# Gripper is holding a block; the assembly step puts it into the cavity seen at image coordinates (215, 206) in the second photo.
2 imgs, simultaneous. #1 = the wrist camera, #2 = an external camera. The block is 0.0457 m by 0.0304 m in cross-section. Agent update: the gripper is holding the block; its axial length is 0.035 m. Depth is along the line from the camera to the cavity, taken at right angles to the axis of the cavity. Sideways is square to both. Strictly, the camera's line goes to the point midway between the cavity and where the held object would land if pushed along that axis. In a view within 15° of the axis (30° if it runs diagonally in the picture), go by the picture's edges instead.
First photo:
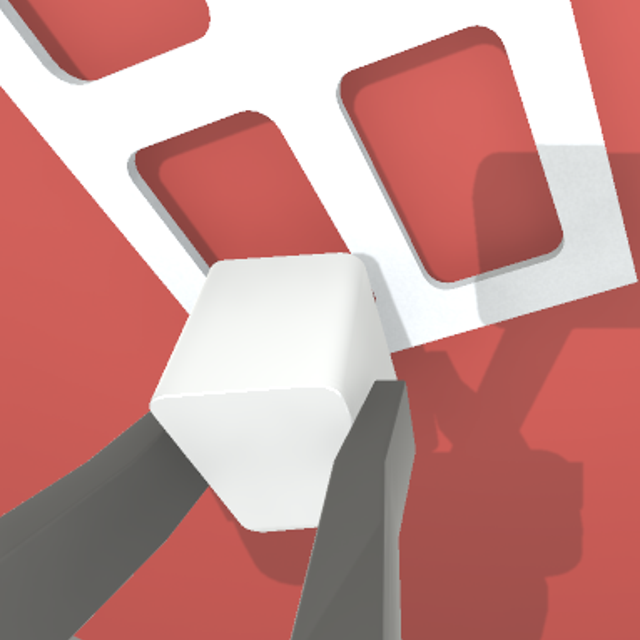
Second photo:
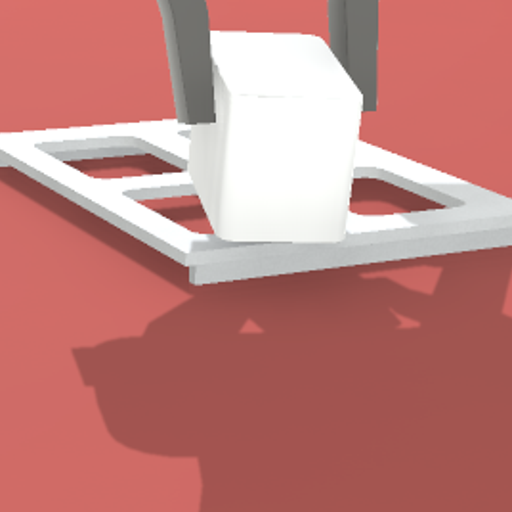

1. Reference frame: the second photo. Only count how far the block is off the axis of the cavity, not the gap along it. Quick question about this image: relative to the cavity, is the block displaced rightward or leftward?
It's displaced rightward.

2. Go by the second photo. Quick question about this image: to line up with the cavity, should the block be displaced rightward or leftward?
It should be displaced leftward.

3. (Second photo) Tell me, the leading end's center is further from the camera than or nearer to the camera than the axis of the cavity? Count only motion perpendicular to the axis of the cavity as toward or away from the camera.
nearer

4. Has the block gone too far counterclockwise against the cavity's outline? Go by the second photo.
No

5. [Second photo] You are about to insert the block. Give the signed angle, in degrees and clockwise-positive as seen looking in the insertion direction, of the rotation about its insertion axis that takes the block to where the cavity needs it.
-16°

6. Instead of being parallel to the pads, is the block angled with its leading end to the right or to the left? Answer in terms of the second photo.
left

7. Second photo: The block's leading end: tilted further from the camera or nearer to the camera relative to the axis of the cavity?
further

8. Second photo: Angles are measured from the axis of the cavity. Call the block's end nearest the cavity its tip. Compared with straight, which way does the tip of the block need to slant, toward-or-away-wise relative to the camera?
Toward the camera

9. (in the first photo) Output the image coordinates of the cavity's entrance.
(261, 241)

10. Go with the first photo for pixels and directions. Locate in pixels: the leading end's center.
(315, 337)

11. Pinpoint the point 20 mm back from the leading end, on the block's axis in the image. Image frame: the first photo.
(299, 407)

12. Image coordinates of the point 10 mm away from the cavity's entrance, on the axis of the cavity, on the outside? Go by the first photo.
(245, 264)

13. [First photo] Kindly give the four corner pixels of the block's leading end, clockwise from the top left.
(203, 260), (361, 250), (402, 396), (280, 405)

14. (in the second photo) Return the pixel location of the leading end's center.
(263, 202)

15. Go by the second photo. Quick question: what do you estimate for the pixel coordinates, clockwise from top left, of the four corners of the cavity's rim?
(115, 190), (228, 179), (320, 222), (199, 236)

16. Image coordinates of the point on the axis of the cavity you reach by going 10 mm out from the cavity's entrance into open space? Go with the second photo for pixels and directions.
(215, 166)

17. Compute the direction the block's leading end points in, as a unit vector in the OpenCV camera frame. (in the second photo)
[-0.10, 0.90, 0.42]

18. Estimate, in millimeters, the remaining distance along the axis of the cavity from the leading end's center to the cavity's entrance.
6 mm

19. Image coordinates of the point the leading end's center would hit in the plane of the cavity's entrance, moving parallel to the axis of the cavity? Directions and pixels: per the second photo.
(262, 227)

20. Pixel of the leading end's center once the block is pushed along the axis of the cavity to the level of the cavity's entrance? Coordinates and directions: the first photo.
(322, 322)

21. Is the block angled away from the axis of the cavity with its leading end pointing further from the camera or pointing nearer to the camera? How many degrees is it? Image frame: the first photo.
6 degrees nearer
